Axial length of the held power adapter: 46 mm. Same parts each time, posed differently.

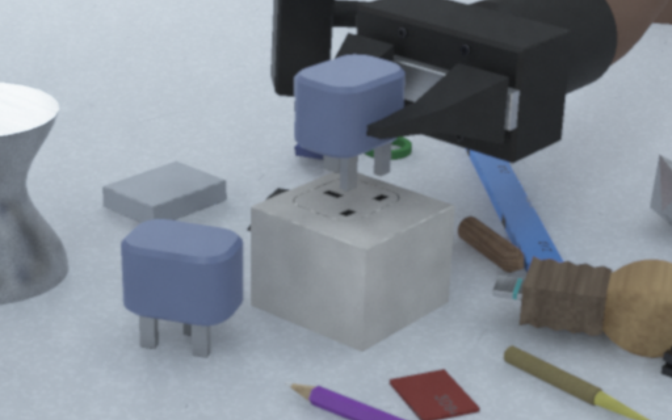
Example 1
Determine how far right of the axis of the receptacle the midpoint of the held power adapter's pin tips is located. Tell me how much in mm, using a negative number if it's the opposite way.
0.0
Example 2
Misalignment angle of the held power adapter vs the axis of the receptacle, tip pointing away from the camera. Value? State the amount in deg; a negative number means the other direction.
0
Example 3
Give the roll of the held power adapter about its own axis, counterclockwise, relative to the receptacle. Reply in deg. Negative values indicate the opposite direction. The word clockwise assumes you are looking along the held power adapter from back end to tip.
0
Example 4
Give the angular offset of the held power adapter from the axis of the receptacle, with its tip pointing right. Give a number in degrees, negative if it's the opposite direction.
0
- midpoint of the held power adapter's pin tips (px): (347, 175)
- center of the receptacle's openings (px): (346, 199)
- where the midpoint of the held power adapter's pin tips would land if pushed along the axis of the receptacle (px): (346, 199)
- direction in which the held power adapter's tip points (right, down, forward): [-0.07, 0.90, 0.44]

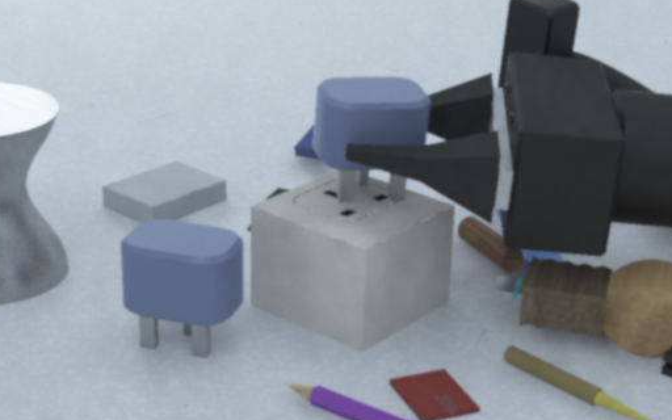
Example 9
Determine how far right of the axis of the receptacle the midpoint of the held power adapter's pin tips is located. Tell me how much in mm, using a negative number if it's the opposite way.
7.7
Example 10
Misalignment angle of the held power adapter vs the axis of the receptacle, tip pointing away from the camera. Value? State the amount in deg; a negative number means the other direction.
2
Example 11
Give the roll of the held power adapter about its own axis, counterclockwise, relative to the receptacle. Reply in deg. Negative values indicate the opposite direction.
-37
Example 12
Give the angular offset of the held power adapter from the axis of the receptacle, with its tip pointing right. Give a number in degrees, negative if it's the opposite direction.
-2
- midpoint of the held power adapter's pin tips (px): (365, 190)
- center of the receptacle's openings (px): (346, 199)
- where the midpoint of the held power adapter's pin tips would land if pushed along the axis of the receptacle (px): (365, 192)
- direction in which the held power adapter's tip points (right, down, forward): [-0.11, 0.88, 0.47]

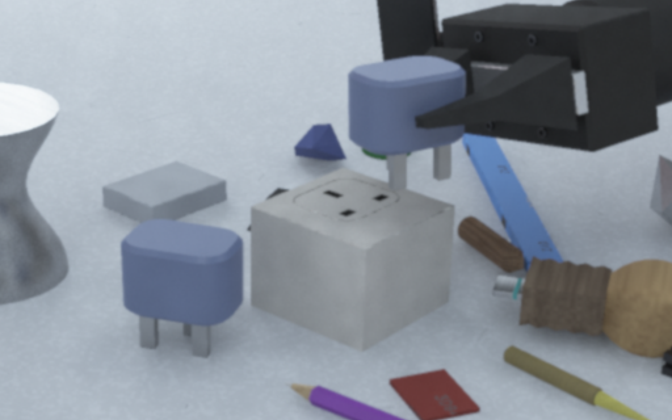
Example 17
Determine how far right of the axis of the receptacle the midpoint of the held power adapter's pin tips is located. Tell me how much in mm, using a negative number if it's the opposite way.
24.4
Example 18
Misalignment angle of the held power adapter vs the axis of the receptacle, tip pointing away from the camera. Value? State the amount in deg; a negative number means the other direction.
-3
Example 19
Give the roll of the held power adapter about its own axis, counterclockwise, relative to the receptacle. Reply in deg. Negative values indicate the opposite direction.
-18
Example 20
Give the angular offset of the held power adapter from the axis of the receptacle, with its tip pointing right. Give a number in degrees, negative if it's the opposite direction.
3
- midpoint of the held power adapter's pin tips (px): (406, 177)
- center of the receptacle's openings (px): (346, 199)
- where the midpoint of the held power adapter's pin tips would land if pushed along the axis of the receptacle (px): (404, 214)
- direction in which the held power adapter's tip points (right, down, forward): [-0.02, 0.92, 0.38]

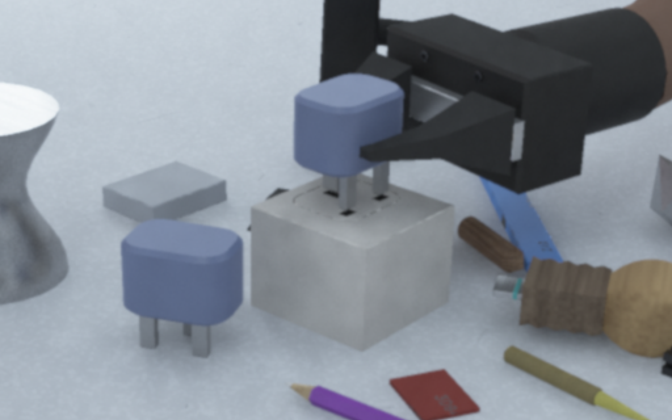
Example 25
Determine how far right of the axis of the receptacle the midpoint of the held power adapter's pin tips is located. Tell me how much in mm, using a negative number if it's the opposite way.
-0.2
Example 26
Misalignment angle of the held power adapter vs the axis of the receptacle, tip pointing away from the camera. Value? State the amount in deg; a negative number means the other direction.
0
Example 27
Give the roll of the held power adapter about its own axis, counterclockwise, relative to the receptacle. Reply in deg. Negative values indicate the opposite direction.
0
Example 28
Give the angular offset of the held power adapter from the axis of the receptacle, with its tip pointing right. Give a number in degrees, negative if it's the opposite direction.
0
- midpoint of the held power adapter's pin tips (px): (346, 193)
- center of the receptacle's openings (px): (346, 199)
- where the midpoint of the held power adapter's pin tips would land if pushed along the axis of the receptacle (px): (346, 198)
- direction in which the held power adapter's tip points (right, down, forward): [-0.06, 0.90, 0.43]

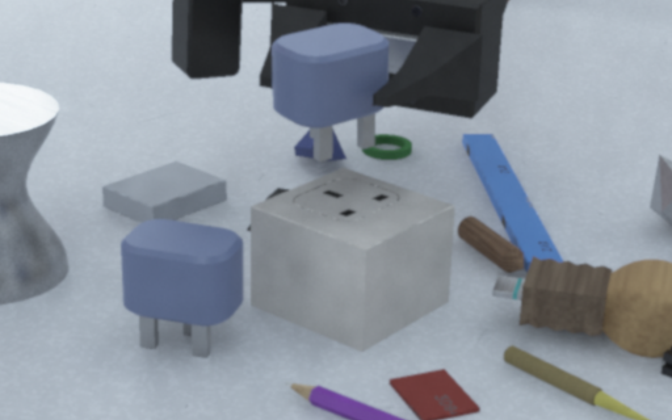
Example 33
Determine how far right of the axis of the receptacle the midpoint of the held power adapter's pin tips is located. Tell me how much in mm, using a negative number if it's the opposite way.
-7.4
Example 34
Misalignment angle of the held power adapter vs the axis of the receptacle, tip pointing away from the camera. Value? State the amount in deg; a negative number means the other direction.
2
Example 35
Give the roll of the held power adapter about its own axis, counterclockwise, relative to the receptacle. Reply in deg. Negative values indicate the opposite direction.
-13
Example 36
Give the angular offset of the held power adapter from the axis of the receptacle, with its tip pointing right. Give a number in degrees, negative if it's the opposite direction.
1
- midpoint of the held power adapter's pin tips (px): (330, 145)
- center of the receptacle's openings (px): (346, 199)
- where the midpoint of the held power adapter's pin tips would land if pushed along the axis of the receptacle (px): (329, 198)
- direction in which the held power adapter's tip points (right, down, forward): [-0.05, 0.88, 0.47]

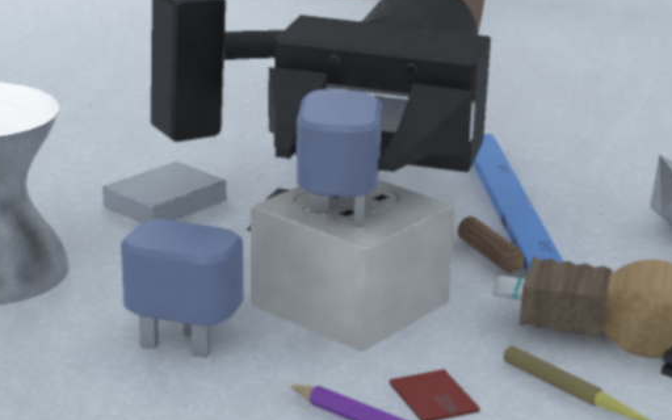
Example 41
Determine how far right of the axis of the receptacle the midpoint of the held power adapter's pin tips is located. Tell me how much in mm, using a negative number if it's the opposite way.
-3.7
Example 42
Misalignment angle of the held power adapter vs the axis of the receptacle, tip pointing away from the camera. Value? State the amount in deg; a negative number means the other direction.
0
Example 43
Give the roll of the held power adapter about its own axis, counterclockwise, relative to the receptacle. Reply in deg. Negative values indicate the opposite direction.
36
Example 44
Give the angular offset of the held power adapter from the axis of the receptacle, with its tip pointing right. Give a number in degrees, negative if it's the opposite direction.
0
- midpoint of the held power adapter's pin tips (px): (337, 212)
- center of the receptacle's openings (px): (346, 199)
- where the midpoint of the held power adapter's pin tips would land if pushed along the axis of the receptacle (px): (337, 212)
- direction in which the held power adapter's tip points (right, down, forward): [-0.07, 0.90, 0.44]

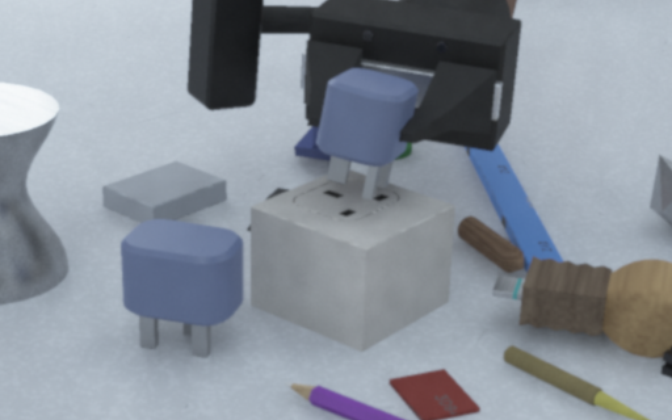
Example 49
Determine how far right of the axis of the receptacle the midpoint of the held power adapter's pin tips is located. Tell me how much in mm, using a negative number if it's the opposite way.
2.6
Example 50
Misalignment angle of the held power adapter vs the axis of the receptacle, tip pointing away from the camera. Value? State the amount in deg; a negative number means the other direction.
-6
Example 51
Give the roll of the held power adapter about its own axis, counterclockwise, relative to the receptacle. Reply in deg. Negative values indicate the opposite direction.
23
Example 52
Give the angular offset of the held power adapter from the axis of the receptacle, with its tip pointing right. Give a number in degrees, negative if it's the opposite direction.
-9
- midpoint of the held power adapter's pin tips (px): (353, 186)
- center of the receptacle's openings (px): (346, 199)
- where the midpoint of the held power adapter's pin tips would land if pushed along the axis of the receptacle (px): (353, 197)
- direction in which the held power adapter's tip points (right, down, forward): [-0.22, 0.92, 0.31]
